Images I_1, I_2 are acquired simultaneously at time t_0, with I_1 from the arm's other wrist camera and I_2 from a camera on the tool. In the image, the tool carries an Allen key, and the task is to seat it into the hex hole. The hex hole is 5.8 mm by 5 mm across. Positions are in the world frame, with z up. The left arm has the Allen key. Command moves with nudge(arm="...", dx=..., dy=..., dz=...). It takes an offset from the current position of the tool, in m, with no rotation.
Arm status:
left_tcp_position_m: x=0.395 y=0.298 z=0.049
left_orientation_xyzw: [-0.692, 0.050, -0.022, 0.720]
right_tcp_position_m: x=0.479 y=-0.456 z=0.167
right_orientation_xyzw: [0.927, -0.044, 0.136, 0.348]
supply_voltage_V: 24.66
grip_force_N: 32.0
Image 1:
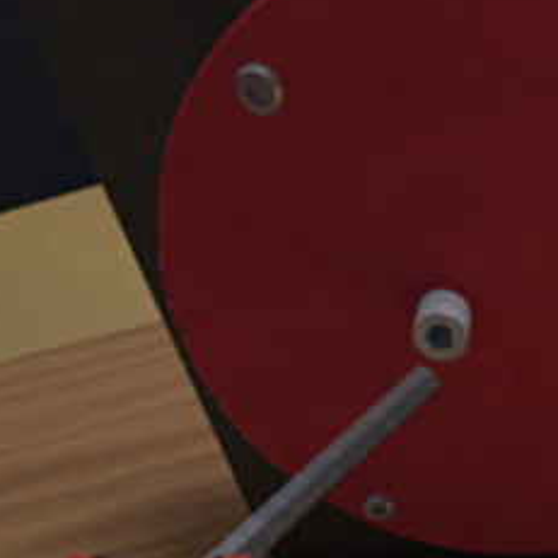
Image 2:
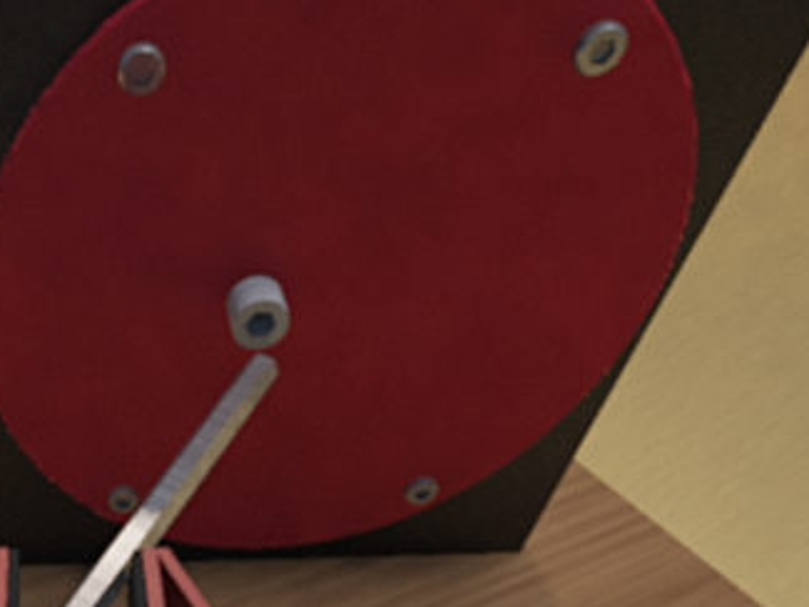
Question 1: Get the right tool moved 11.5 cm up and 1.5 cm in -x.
nudge(arm="right", dx=-0.015, dy=0.000, dz=0.115)
